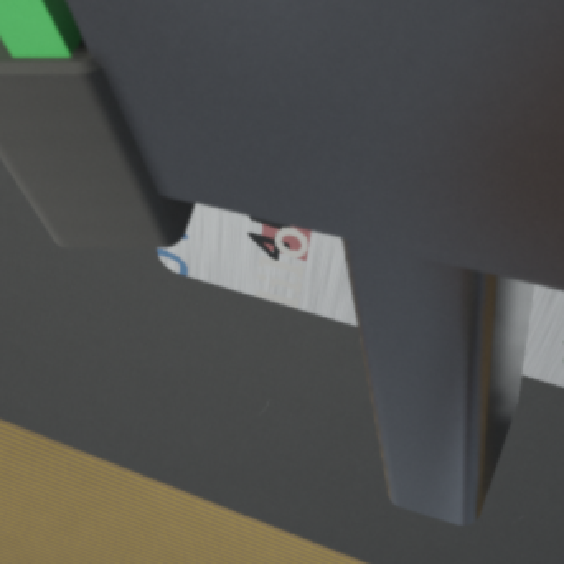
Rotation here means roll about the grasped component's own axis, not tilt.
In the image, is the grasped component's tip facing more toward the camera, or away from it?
Away

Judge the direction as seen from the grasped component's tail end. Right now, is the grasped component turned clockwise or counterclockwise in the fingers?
Clockwise
